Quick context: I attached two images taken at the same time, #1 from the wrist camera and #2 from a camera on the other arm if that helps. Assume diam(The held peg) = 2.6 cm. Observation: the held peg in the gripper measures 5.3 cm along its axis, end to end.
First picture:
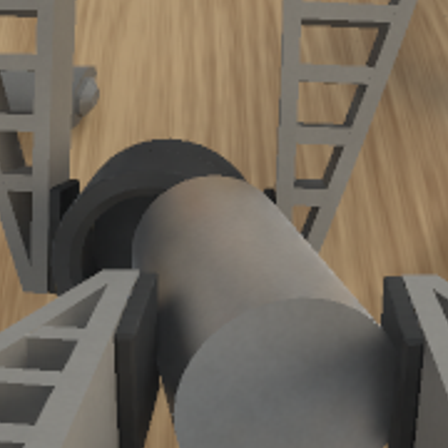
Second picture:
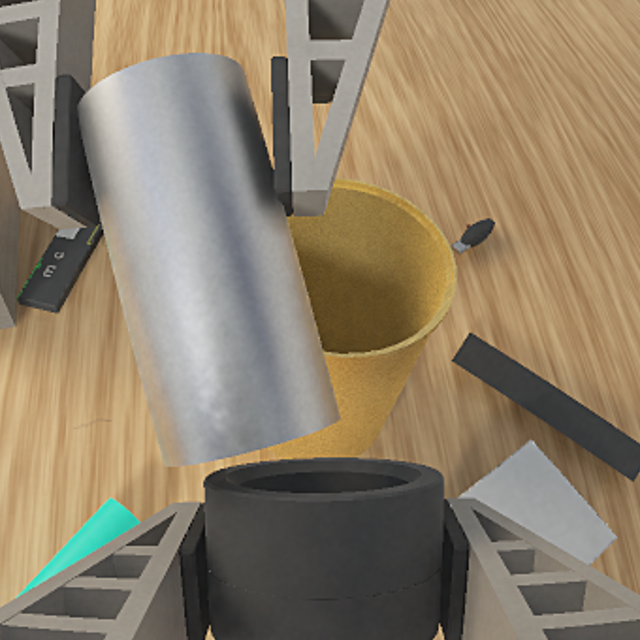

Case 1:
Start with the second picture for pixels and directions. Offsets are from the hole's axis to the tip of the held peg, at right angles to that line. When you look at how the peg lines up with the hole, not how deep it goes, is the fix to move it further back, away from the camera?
Yes
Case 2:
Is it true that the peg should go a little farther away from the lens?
Yes
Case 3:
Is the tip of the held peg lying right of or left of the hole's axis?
Left
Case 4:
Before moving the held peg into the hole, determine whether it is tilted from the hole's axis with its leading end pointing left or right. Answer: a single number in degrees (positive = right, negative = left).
14
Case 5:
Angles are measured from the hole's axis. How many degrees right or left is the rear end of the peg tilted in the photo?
14° left.
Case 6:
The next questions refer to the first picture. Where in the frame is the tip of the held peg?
(211, 253)
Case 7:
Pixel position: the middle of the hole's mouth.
(153, 270)
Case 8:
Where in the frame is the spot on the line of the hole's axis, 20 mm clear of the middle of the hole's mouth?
(136, 316)
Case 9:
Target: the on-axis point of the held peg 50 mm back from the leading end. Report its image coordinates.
(285, 394)
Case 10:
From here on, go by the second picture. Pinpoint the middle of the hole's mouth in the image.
(323, 474)
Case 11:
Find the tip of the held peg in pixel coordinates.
(252, 440)
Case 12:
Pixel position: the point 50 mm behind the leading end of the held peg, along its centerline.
(166, 114)
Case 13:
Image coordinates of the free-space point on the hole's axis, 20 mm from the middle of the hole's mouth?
(321, 341)
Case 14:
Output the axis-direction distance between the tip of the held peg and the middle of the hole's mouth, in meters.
0.006 m
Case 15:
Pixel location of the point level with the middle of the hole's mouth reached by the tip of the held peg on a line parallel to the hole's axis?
(253, 481)
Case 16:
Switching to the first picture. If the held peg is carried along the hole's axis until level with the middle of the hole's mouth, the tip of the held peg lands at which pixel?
(213, 241)
